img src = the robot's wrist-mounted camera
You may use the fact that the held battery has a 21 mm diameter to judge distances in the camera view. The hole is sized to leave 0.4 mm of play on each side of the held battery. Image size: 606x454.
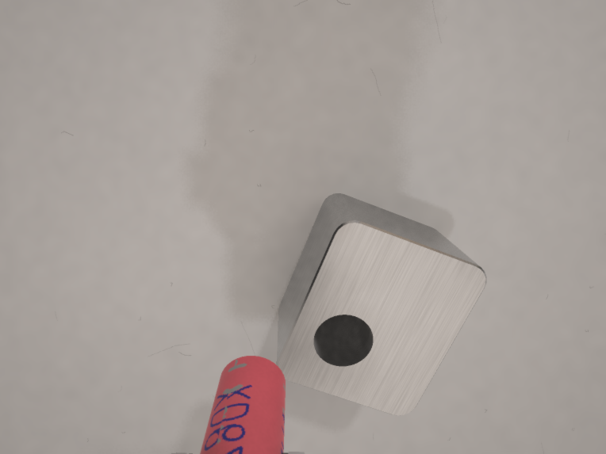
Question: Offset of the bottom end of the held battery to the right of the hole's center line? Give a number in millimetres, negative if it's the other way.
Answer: -31.6
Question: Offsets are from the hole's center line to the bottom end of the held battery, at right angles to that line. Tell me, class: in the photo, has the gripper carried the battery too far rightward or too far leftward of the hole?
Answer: It has carried it too far leftward.
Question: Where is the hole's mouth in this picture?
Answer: [343, 341]
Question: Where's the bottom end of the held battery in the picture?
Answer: [252, 382]
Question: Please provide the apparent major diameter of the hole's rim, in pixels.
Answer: 60 px
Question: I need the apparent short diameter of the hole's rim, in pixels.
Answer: 51 px
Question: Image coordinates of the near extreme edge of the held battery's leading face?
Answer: [250, 354]
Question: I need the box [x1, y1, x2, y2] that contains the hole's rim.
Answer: [313, 314, 373, 366]
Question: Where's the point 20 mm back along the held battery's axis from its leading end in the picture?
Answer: [245, 435]
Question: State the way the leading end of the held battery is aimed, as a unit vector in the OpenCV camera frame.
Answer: [0.02, -0.29, 0.96]
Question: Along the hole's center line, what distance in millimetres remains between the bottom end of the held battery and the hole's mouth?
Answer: 19.2 mm
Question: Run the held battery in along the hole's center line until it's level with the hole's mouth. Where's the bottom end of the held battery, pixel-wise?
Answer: [257, 346]
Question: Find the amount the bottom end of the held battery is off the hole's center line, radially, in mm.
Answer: 31.6 mm
